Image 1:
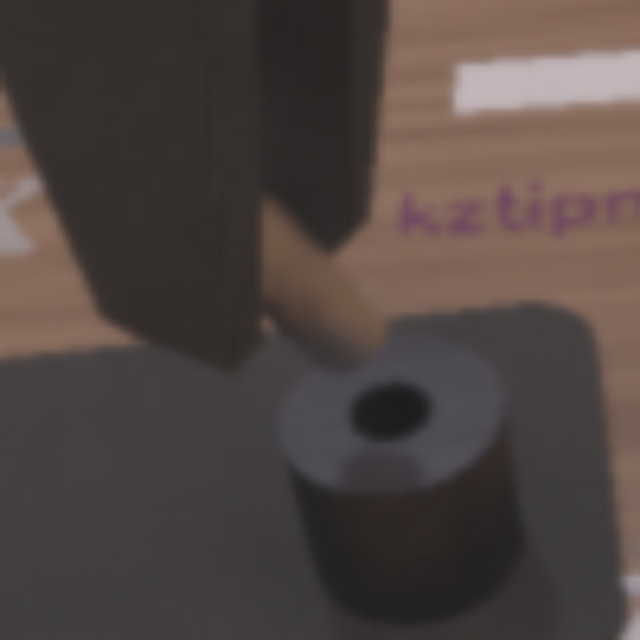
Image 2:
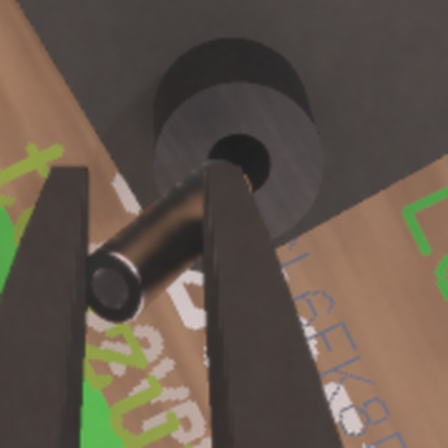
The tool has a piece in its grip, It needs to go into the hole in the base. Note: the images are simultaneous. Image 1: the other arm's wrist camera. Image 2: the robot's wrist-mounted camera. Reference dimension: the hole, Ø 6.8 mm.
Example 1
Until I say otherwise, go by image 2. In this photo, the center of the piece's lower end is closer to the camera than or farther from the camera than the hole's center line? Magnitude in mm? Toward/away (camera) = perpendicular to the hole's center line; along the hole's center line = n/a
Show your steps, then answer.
Image 2: tip at [222, 191], hole at [238, 164]
Image 1: tip at [344, 334], hole at [390, 411]
Let g be the gap along the axis, d the offset away from image 2's camera, and s the offset to the right in image 2
s ≈ -2.0 mm
In image 2 it looks 2.3 mm out along the axis: 0.37 g + 0.93 d + 0.01 s = 2.3
In image 1 it looks 6.3 mm out along the axis: 0.74 g - 0.34 d + 0.58 s = 6.3
Solving: g = 9.5 mm, d = -1.3 mm
=> 1.3 mm closer

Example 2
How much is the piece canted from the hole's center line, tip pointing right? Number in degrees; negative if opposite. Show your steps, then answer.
Tip at [222, 191]
20 mm back along its center line: [127, 273]
If it were straight, that would be at [233, 282]
The difference has a component of 104.3 px left
At about 11.37 px/mm, that's 104.3 / 11.37 = 9.2 mm
Its back end leans asin(9.2 / 20) = 27° that way, so its tip points right
=> 27
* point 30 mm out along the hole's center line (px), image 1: [328, 95]
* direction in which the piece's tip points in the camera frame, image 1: [0.27, 0.41, 0.87]
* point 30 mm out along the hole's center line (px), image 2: [258, 296]
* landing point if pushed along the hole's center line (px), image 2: [217, 155]
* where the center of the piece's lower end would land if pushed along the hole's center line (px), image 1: [364, 426]

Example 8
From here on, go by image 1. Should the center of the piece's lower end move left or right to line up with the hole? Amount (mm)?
2.2 mm right
